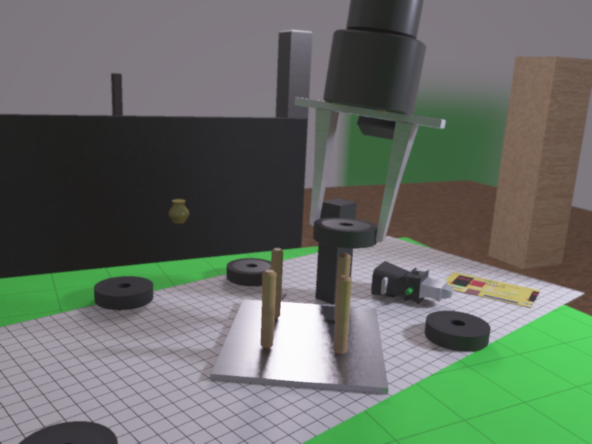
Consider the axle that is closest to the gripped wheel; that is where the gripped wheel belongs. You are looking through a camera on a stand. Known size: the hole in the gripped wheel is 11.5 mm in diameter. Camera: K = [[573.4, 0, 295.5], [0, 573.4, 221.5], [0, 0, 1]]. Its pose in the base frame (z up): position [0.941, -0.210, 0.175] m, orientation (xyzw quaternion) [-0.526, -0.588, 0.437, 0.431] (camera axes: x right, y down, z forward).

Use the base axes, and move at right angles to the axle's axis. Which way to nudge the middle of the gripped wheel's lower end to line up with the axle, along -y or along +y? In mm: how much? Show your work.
Move right ≈ 0.6 mm, along [0.03, 1.00, 0.00]
Move to the far side ≈ 4.0 mm, along [-1.00, 0.03, 0.00]
y: 0.6 × 1.0 + 4.0 × 0.03 = 0.7 mm
Answer: +y, 0.7 mm

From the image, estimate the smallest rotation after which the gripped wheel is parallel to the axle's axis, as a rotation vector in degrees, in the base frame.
[0, 2, 0]

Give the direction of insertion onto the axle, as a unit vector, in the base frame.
[0.00, 0.00, -1.00]

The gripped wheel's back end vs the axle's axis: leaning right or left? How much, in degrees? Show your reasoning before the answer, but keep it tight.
Lower end at x=344, y=240
10 mm back along its center line: x=345, y=227
If it were straight, that would be at x=345, y=227
The difference has a component of 0.1 px right
At about 1.33 px/mm, that's 0.1 / 1.33 = 0.1 mm
Its back end leans asin(0.1 / 10) = 1° that way, so its lower end points left
Answer: Right, 1°

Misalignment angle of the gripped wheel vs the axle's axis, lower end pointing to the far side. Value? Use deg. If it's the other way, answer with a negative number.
-2

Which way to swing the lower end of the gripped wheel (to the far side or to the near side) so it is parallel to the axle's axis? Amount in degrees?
Far side, 2°

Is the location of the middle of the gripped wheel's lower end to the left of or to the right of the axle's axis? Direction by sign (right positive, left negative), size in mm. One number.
-0.6

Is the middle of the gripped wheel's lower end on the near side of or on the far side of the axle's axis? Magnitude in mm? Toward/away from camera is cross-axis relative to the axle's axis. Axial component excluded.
Hard to tell from this view: somewhere between 13.0 mm to the near side and 1.0 mm to the near side. I'd look again from closer, or from another side.
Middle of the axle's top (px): x=344, y=253
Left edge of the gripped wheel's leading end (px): x=312, y=238
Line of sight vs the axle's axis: 73°
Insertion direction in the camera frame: [-0.05, 0.97, 0.25]
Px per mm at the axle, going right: 1.3
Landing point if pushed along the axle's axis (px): x=343, y=255
